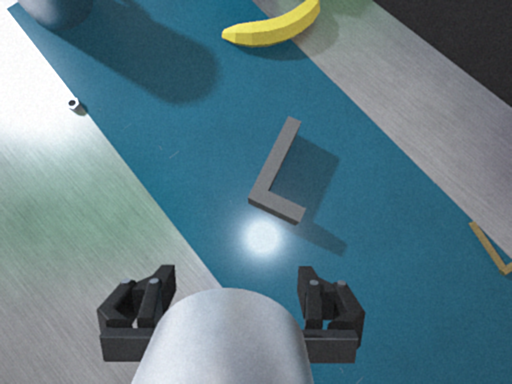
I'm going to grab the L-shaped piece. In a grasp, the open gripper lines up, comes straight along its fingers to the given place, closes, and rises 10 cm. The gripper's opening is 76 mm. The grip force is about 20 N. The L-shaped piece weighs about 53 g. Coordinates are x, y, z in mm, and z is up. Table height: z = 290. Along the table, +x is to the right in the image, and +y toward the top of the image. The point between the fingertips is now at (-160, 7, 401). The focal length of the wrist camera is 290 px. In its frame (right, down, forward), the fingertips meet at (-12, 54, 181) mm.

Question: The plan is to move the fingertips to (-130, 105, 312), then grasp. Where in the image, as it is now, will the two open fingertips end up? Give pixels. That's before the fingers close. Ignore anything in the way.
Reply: (234, 170) and (310, 171)

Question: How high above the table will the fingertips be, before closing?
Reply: 22 mm

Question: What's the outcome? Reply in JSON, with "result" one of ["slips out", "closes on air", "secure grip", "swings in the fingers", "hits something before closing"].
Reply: {"result": "secure grip"}

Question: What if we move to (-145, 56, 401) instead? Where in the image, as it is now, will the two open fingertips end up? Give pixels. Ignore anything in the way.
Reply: (202, 200) and (317, 202)

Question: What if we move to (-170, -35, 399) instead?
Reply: (154, 350) and (281, 351)

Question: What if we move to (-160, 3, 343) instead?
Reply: (194, 277) and (287, 278)

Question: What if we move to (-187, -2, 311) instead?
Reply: (171, 281) and (254, 282)

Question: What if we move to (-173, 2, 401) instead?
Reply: (153, 284) and (276, 286)

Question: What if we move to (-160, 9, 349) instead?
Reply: (193, 270) and (287, 271)

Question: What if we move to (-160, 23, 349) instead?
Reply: (193, 253) and (287, 254)

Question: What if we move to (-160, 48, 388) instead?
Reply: (184, 214) and (292, 215)
